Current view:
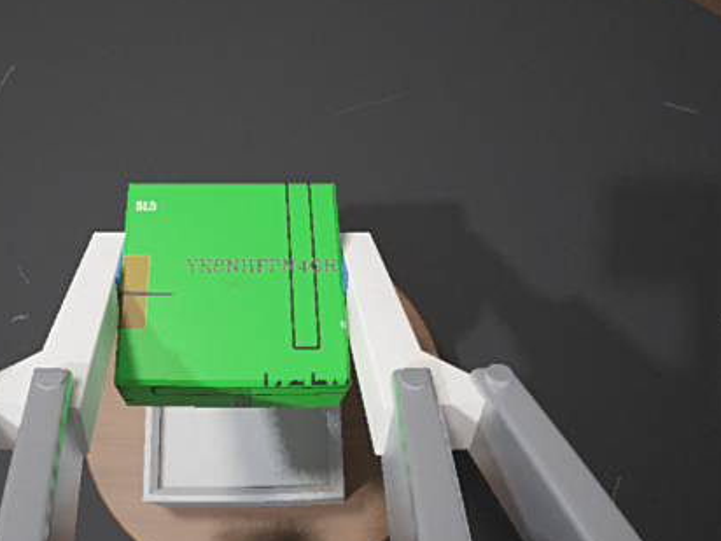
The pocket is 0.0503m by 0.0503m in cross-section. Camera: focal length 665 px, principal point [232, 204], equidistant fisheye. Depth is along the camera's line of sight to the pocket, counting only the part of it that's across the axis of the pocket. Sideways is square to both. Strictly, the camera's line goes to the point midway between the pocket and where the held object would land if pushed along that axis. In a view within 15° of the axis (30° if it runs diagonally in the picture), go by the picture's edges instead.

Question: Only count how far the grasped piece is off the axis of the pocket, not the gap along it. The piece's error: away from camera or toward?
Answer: Away from the camera.
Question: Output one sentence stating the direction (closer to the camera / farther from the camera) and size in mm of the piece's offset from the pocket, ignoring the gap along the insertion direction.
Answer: The piece is 7.7 mm farther from the camera.
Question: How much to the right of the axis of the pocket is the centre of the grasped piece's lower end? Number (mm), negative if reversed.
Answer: 9.2
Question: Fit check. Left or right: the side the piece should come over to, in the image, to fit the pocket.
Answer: Left
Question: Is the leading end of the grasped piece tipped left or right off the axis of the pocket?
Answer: left
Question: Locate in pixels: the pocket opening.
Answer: [240, 404]
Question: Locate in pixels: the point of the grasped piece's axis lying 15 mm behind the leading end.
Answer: [232, 285]
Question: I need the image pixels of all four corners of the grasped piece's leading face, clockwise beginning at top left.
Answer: [143, 228], [321, 228], [332, 403], [132, 403]
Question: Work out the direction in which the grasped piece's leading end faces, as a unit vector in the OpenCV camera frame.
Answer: [0.00, 0.52, 0.86]
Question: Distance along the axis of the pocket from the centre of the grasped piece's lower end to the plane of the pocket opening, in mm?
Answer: Hard to tell when looking along the axis: probably 35 to 56 mm. A side view would settle it.
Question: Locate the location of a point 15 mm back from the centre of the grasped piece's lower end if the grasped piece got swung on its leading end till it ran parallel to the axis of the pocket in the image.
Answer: [221, 287]
